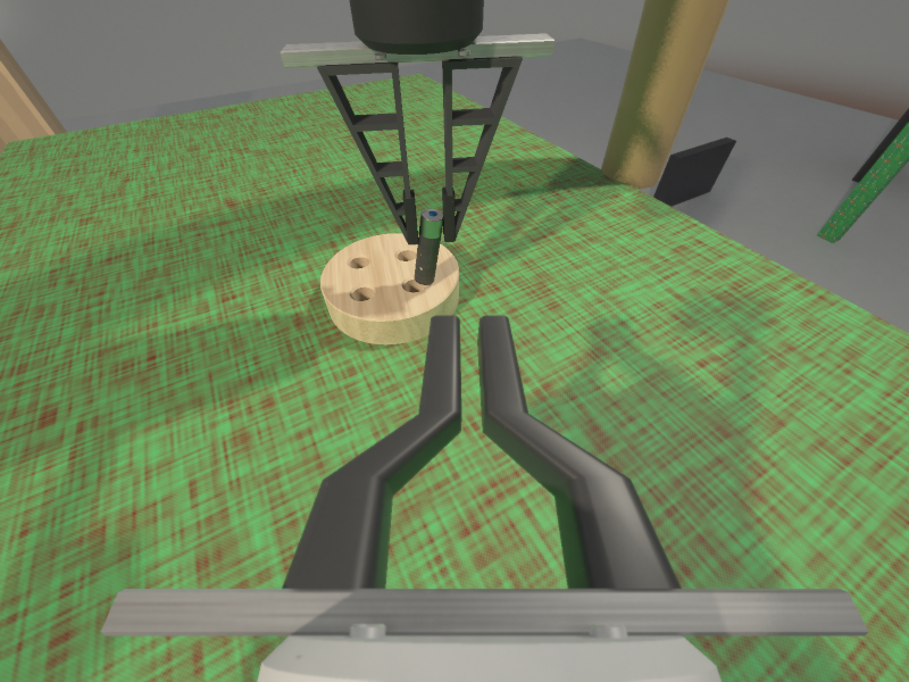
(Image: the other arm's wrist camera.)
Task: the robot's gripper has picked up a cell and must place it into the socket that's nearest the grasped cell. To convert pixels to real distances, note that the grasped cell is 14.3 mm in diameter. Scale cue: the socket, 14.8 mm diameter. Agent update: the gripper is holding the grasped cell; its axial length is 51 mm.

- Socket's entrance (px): (414, 284)
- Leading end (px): (424, 278)
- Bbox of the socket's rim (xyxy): [404, 277, 424, 290]
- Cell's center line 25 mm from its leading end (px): (428, 249)
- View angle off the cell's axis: 51 degrees
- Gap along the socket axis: 4 mm
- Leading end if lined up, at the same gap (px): (414, 279)
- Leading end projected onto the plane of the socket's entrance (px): (424, 283)
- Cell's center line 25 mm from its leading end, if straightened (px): (421, 248)
